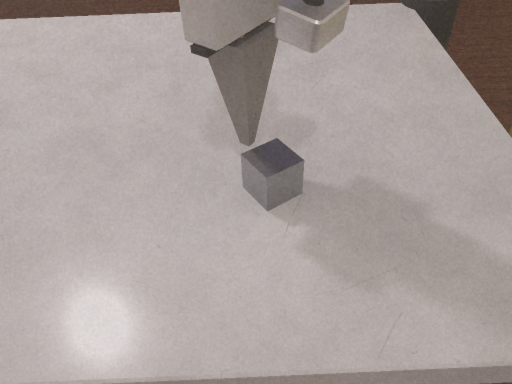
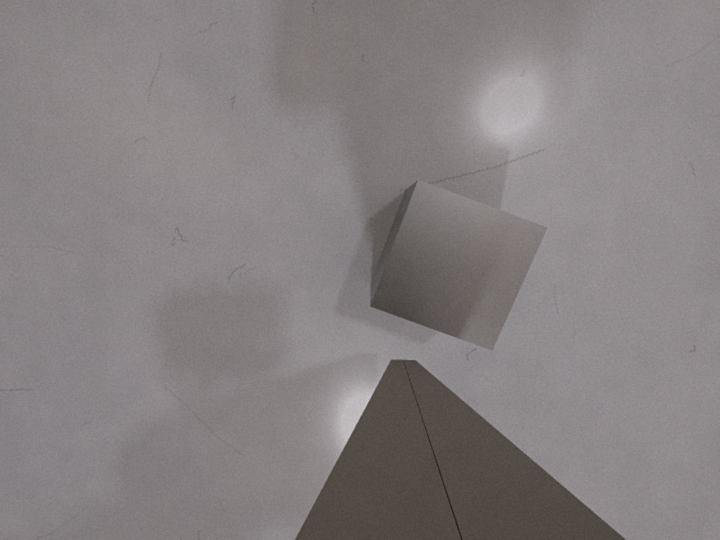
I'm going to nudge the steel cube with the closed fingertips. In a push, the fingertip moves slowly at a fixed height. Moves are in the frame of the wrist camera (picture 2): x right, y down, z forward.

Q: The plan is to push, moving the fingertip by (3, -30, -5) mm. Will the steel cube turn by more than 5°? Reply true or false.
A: true

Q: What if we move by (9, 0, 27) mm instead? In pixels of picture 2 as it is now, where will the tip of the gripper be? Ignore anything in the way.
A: (416, 353)

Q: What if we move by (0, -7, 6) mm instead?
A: (399, 349)

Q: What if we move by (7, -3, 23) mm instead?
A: (412, 348)

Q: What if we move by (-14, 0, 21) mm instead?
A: (359, 357)
